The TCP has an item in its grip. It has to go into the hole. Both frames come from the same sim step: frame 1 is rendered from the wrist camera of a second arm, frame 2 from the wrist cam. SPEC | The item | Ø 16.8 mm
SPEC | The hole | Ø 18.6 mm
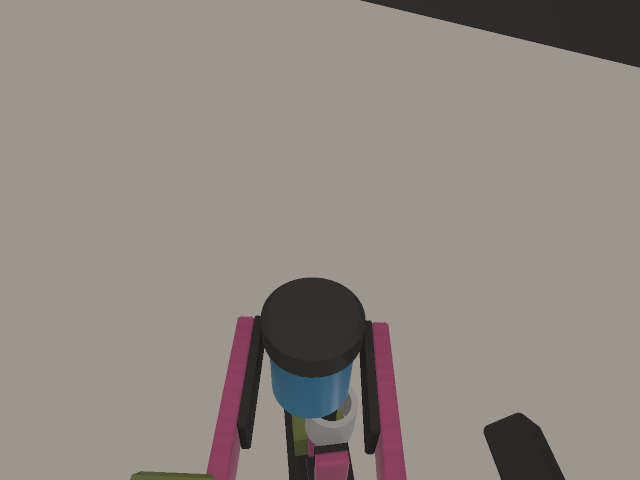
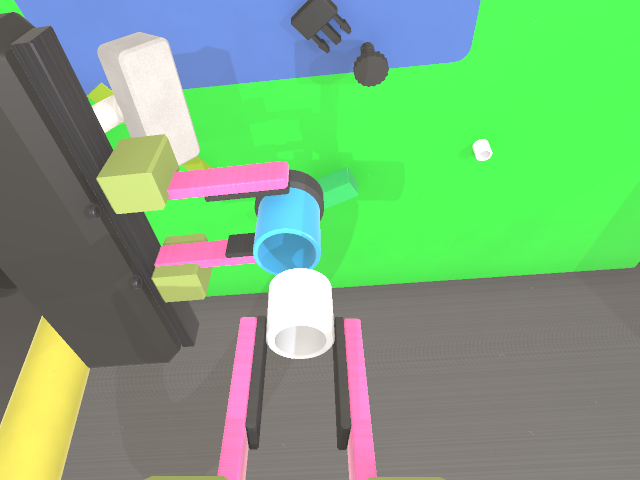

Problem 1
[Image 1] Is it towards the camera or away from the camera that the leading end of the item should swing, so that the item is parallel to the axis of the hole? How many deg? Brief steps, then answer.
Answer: Leading end at (331, 401)
10 mm back along its center line: (330, 416)
If it were straight, that would be at (330, 416)
The difference has a component of 0.5 px away from the camera
At about 2.88 px/mm, that's 0.5 / 2.88 = 0.2 mm
Its tail end leans asin(0.2 / 10) = 1° that way, so its leading end points towards the camera
Answer: 1° away
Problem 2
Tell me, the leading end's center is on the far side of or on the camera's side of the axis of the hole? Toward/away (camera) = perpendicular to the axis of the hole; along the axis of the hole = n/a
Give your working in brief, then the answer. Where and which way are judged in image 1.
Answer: Image 1: leading end at (331, 401), hole at (310, 382)
Image 2: leading end at (300, 289), hole at (286, 254)
Let g be the gap along the axis, d the offset away from image 1's camera, and s the offset to the right in image 1
s ≈ 6.7 mm
In image 1 it looks 5.7 mm out along the axis: 0.51 g - 0.86 d + 0.04 s = 5.7
In image 2 it looks 9.1 mm out along the axis: 0.71 g - 0.18 d - 0.68 s = 9.1
Solving: g = 20.8 mm, d = 6.0 mm
Answer: far side
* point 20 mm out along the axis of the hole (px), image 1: (309, 416)
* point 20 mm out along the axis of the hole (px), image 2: (284, 305)
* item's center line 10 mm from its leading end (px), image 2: (300, 319)
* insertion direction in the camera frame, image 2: [-0.01, -0.68, 0.73]
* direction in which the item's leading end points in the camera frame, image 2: [-0.03, -0.68, 0.73]
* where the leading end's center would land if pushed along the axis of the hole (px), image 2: (301, 237)
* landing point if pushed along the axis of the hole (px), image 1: (335, 365)
